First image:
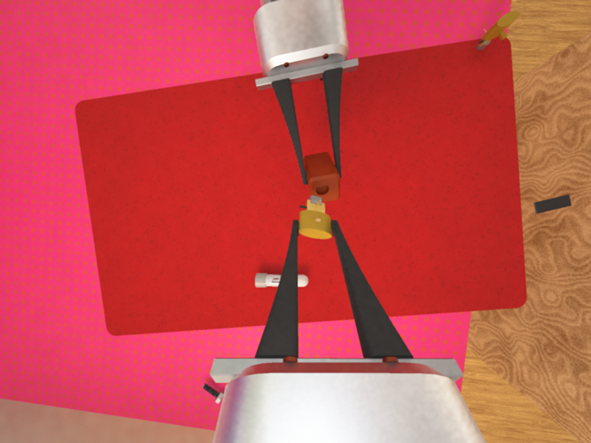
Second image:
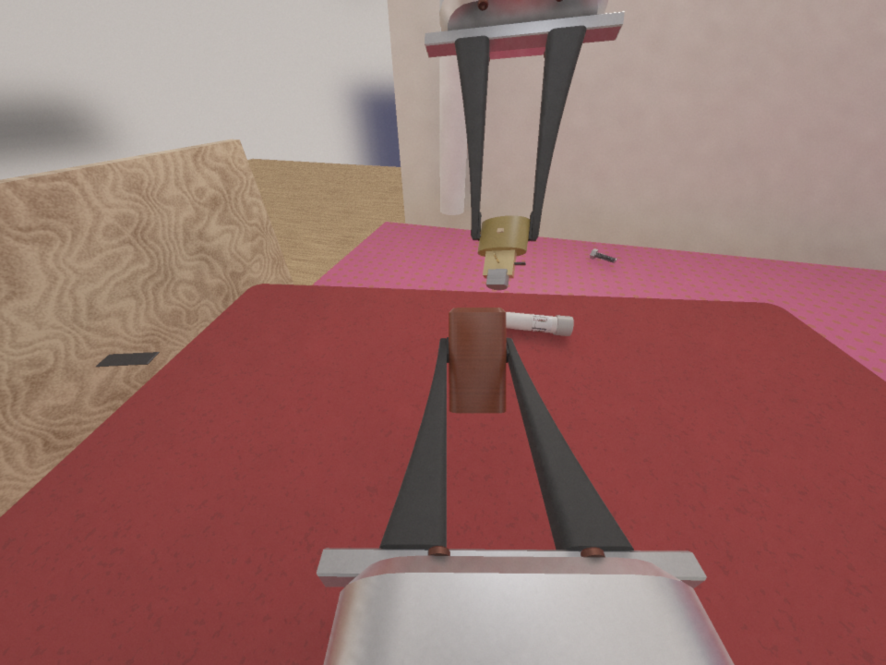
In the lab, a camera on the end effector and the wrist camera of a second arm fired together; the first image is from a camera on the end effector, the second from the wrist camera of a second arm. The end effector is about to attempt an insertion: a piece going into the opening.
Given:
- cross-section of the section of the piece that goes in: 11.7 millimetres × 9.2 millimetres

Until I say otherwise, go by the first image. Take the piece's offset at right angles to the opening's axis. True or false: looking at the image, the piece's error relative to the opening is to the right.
False
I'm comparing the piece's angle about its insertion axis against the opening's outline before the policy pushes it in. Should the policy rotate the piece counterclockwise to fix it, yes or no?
Yes.
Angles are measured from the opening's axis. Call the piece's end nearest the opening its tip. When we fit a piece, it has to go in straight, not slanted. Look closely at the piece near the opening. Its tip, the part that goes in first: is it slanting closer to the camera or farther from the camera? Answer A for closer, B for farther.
A
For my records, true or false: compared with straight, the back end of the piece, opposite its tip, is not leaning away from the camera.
False
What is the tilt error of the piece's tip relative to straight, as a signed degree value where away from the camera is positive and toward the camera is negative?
-10°
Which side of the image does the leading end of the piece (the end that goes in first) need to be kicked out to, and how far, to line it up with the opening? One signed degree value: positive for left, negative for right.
11°
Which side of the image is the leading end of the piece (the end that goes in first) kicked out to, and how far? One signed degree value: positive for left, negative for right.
-11°
